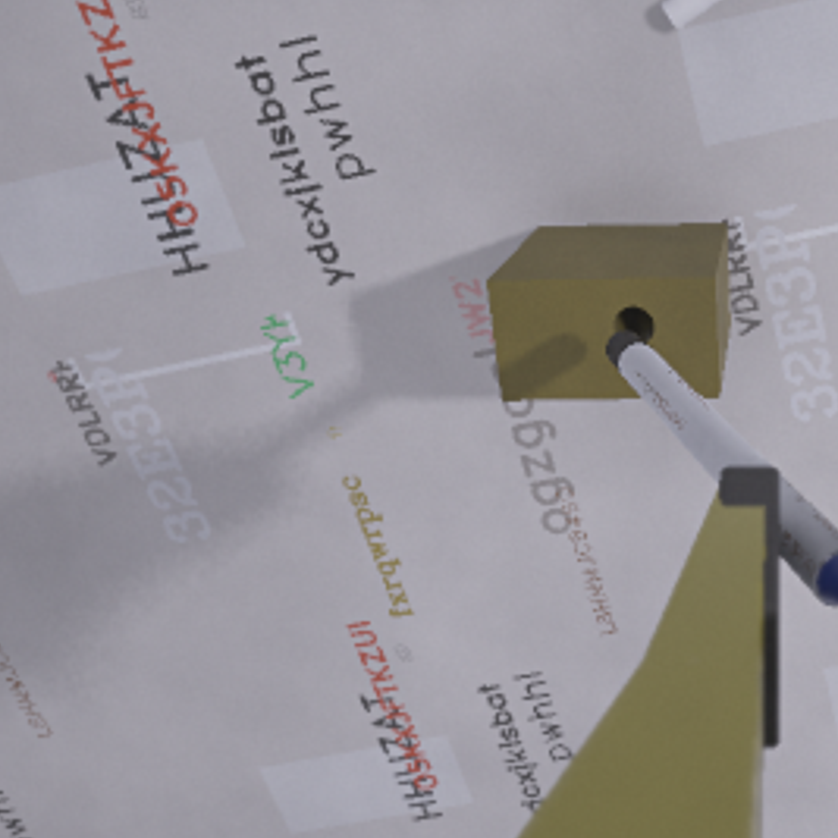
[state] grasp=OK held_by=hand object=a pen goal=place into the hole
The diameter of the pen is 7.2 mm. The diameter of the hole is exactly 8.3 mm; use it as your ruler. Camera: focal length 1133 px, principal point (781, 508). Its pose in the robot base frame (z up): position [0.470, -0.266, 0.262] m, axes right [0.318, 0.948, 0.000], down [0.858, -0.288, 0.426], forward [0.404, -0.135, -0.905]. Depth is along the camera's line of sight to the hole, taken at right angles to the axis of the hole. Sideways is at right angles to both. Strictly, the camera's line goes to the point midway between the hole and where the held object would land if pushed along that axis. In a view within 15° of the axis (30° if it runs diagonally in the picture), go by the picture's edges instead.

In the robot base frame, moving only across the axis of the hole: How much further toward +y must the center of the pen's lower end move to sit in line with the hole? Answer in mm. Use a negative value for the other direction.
0
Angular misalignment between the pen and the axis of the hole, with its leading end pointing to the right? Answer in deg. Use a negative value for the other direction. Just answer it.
-18
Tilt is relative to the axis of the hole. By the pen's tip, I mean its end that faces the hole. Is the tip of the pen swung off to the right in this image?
No.
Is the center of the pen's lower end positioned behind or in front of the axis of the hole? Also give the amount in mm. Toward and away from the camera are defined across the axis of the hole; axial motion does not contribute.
0 mm
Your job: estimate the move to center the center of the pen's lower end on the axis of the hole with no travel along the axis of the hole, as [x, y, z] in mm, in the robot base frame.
[0.4, 0.0, 0.0]
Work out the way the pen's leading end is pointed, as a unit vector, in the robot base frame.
[-0.09, -0.35, -0.93]
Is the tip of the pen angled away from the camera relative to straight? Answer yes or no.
yes
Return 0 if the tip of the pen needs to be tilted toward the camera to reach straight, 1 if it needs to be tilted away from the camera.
0
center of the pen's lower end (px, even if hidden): (623, 347)
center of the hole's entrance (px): (634, 326)
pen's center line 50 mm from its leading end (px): (702, 430)
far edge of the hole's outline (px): (626, 344)
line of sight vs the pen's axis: 20°
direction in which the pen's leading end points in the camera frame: [-0.36, -0.37, 0.86]
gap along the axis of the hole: 16 mm
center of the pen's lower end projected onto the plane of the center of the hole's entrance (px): (633, 324)
